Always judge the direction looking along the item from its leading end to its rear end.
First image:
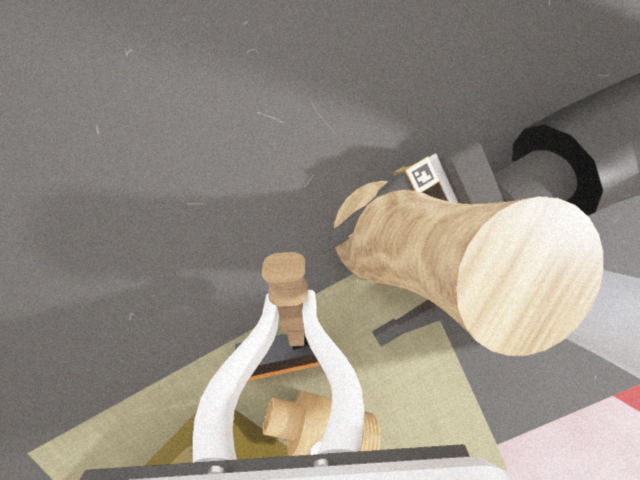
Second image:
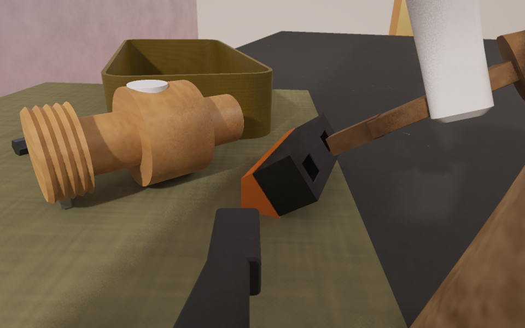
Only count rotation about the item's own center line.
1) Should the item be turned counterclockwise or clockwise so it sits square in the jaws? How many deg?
0 degrees
